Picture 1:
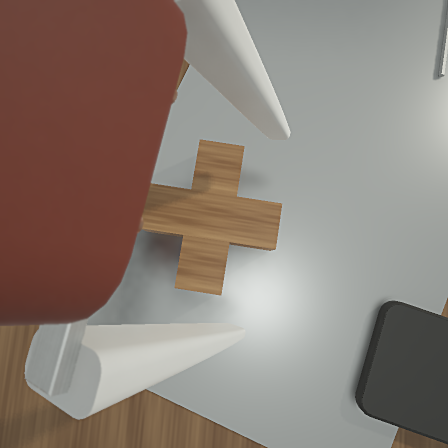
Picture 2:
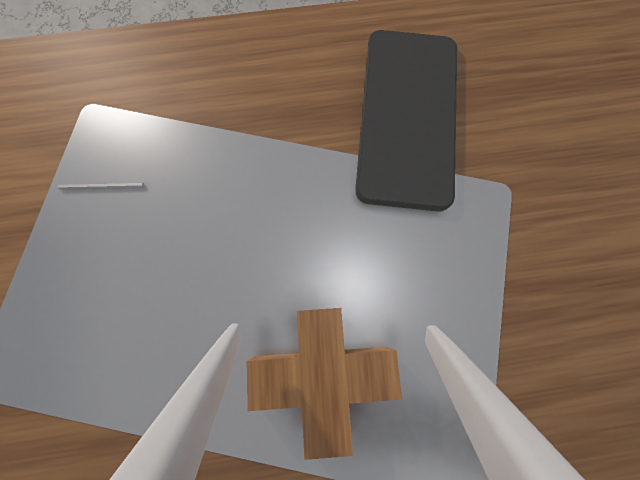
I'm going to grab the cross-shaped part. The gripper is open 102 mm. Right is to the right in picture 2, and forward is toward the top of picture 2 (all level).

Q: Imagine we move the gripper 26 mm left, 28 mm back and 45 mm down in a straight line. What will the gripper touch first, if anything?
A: The cross-shaped part
